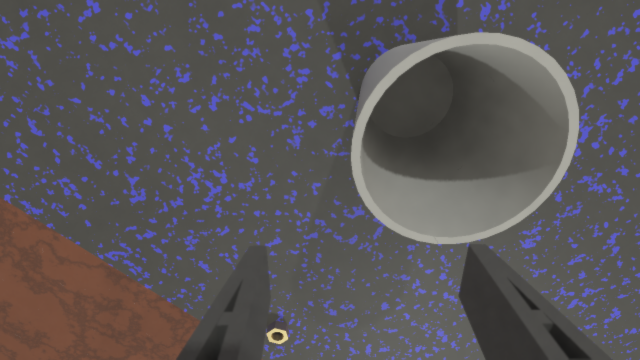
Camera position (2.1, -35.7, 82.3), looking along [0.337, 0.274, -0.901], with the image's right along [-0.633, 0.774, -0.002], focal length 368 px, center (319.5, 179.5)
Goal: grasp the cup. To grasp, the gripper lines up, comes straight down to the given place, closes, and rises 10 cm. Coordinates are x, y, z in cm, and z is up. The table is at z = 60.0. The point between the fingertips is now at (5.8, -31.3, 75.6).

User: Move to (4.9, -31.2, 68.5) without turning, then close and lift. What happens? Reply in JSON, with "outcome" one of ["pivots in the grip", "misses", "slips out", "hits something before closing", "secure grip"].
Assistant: {"outcome": "secure grip"}

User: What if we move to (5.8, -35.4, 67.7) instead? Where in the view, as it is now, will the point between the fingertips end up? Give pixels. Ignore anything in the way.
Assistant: (267, 88)

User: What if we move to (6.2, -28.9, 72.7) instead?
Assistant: (402, 257)

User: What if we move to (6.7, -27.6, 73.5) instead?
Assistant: (423, 305)

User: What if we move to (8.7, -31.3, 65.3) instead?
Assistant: (305, 173)

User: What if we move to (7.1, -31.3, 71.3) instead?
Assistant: (326, 214)

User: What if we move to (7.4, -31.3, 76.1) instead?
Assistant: (322, 330)

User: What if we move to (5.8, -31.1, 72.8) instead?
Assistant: (360, 214)
